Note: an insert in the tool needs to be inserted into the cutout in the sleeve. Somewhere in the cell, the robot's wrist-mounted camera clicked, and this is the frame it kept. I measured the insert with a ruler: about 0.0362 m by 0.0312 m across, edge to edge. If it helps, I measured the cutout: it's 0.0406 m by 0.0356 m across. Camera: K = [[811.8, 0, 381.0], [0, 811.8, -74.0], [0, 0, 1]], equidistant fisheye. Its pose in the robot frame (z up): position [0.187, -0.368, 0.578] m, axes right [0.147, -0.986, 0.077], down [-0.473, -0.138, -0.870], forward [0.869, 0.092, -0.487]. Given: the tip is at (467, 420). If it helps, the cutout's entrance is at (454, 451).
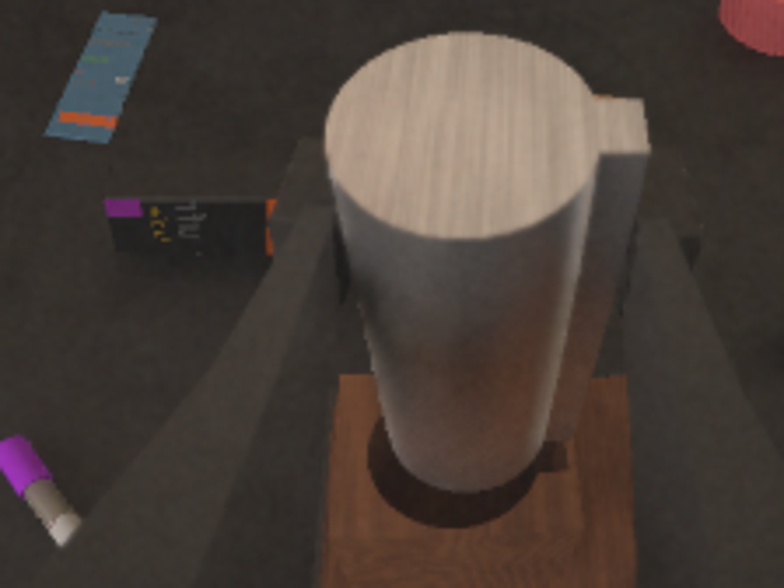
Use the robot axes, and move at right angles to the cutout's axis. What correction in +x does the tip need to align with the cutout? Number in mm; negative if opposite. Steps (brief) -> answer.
Move right ≈ -2.5 mm, along [0.08, -0.99, 0.15]
Move away from the camera ≈ -2.7 mm, along [1.00, 0.08, 0.00]
x: -2.5 × 0.08 + -2.7 × 1.0 = -2.9 mm
Final answer: -2.9
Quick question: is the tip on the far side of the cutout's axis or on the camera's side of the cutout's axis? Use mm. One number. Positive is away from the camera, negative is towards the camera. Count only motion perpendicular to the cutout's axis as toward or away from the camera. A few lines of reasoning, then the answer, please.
Tip at (467, 420), cutout at (454, 451)
Gap along the axis ≈ 9.9 mm
Pushed straight in, it lands at (466, 440)
Its miss has a component of 11.3 px away from the camera
Scale that way ≈ 4.17 px/mm
Offset = 11.3 / 4.17 = 2.7 mm
Final answer: 2.7
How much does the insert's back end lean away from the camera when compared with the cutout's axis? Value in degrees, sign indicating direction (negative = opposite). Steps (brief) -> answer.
If it were straight, the insert would be seen about 26° from end-on
It's seen about 21° from end-on
Its back end leans 26 - 21 = 5° towards the camera, so its tip points away from the camera
Final answer: -5
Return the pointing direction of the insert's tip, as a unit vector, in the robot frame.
[0.10, -0.15, -0.98]
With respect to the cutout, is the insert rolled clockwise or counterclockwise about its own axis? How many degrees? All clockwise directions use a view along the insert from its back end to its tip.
6° clockwise
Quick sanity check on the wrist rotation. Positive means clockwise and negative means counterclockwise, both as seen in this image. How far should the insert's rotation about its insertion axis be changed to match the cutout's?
-6°
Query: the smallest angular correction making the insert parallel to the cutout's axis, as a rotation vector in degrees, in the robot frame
[0, 5, -1]
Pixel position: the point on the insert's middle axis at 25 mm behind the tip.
(467, 369)
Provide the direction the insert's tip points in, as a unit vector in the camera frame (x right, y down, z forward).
[0.08, 0.83, 0.55]
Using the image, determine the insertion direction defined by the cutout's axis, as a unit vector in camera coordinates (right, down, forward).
[0.07, 0.87, 0.48]
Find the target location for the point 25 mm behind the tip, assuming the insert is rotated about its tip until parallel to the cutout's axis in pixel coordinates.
(468, 359)
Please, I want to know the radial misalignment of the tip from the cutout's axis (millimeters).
3.7
